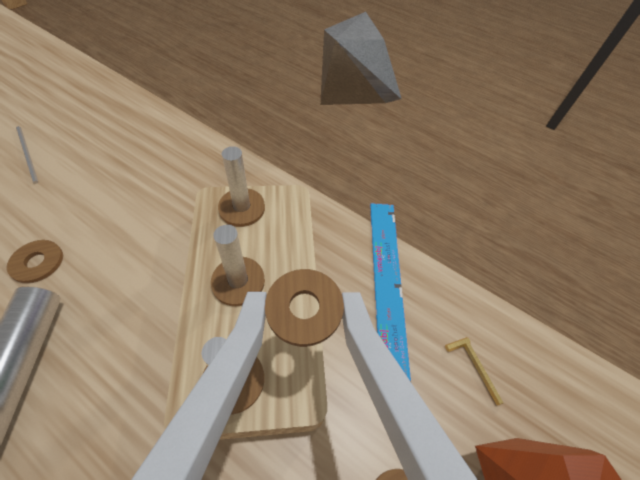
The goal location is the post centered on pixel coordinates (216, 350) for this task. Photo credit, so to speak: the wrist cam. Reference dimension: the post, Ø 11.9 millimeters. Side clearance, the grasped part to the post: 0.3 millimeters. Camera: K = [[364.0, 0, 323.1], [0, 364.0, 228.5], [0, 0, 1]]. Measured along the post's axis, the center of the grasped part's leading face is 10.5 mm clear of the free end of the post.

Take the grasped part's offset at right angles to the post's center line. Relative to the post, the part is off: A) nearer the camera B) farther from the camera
B
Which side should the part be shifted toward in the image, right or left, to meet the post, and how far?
Left, 39.0 mm
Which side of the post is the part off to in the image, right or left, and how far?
Right, 39.0 mm
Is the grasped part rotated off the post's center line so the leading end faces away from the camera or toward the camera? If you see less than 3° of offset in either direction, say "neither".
neither
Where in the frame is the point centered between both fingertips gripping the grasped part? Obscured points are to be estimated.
(304, 300)
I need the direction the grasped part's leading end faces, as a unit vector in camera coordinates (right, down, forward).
[-0.04, 0.55, 0.83]
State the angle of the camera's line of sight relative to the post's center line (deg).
20.1°
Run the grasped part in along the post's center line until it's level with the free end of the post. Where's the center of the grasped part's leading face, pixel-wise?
(303, 317)
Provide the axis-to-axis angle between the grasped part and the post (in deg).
2.0°
